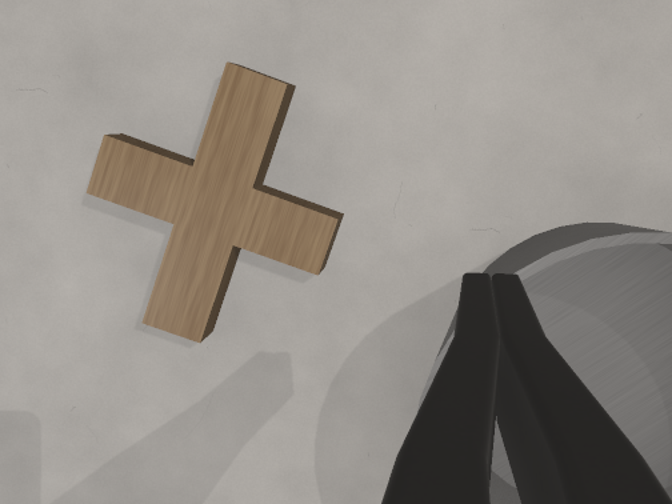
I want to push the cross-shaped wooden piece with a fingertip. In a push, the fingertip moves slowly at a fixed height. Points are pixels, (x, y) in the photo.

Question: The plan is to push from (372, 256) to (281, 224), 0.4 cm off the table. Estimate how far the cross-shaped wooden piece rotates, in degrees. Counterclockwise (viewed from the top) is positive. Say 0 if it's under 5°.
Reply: 0
